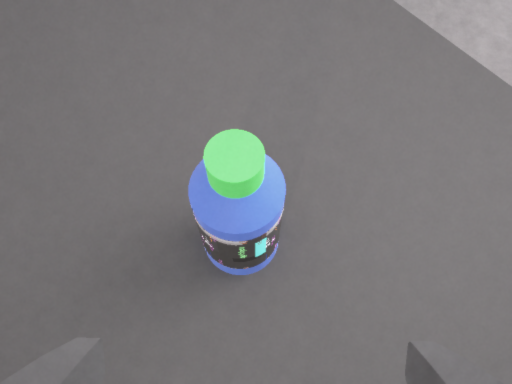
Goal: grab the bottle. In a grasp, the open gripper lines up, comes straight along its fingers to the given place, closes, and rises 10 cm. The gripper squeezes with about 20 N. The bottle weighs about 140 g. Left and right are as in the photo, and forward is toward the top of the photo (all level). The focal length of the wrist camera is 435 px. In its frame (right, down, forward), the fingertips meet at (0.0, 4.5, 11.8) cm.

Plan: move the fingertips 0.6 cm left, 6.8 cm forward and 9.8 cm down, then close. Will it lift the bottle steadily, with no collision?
No

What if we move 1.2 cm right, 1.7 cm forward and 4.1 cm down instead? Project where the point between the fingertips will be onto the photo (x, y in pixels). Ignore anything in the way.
(288, 318)
